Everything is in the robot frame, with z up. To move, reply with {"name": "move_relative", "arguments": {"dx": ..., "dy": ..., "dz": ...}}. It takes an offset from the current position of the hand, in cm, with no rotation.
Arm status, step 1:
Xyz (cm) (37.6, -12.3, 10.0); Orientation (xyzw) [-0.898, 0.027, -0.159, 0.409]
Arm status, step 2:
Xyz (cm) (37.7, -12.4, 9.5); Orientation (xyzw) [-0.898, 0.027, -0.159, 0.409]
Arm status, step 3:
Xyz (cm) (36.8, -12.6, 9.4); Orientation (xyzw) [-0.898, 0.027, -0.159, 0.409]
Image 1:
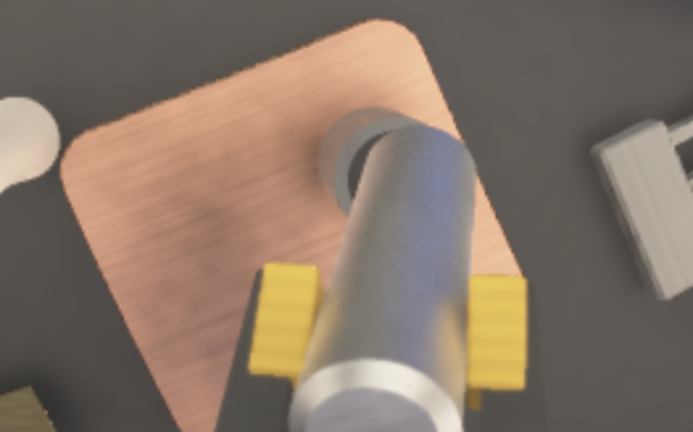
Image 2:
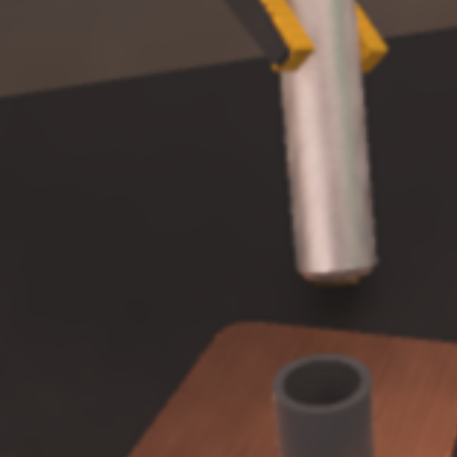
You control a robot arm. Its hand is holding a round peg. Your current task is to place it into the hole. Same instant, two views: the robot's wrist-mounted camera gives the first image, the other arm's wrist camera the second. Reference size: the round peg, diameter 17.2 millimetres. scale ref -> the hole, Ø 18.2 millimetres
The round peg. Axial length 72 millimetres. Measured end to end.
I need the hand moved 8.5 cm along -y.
{"name": "move_relative", "arguments": {"dx": 0.0, "dy": -8.5, "dz": 0.0}}
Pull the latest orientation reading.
[-0.898, 0.027, -0.159, 0.409]
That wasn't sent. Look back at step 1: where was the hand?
(37.6, -12.3, 10.0)
